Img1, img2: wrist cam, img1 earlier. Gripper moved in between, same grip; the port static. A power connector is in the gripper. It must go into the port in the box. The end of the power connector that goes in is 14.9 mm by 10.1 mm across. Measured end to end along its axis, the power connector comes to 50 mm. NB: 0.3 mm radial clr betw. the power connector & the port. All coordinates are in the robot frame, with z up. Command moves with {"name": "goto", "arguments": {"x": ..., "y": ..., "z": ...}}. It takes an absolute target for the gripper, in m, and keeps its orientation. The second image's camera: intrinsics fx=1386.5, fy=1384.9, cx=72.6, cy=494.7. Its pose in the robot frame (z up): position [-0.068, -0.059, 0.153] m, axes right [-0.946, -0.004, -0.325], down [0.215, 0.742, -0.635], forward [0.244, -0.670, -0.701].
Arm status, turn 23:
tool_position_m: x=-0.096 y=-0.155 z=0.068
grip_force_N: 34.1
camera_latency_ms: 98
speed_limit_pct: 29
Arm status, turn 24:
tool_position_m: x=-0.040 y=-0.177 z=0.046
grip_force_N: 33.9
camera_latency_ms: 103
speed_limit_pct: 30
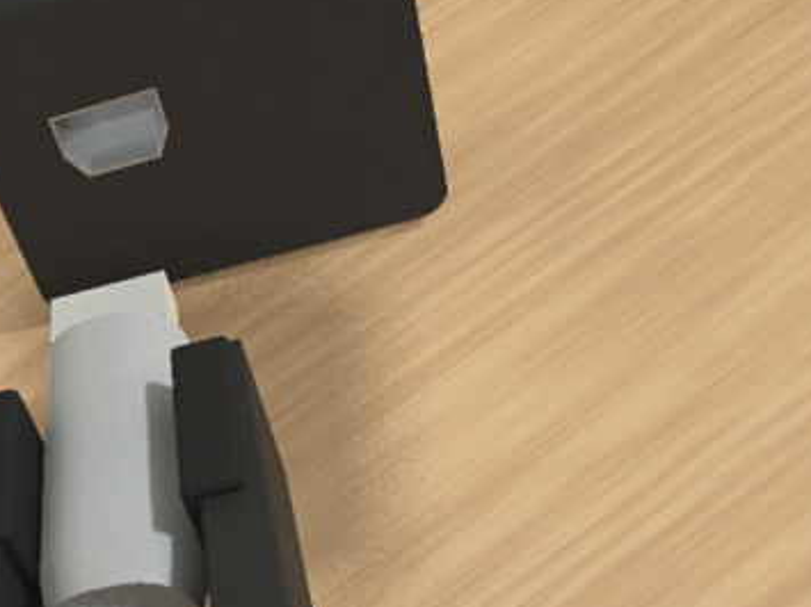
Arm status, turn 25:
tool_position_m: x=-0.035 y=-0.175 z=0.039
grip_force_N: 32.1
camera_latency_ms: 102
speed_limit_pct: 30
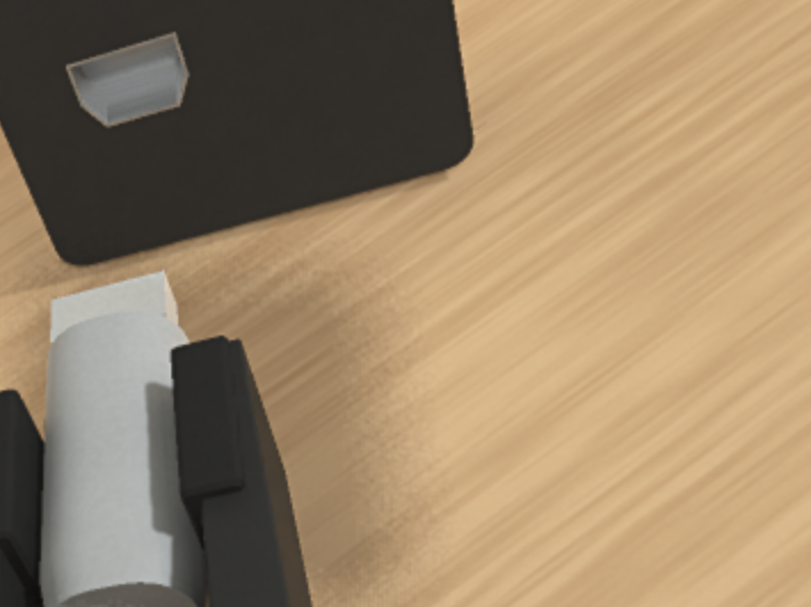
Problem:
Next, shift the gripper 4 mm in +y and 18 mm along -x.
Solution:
{"name": "goto", "arguments": {"x": -0.053, "y": -0.171, "z": 0.039}}
